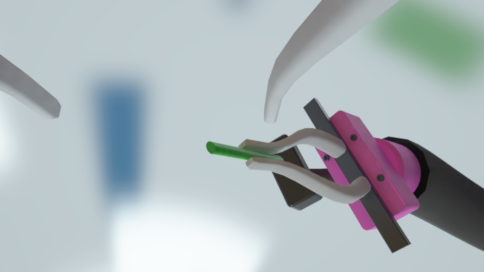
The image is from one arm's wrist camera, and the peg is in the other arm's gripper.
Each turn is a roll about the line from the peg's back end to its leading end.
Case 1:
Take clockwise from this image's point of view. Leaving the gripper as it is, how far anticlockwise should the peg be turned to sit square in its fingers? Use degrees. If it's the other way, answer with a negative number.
-17

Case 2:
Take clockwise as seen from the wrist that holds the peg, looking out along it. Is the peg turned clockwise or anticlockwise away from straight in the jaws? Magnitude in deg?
clockwise, 17°

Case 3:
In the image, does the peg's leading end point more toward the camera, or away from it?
toward
